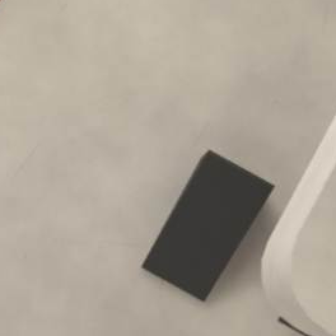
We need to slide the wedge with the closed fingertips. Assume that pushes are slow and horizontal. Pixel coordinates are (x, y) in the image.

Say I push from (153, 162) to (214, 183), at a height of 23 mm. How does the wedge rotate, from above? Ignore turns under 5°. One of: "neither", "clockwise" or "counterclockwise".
clockwise
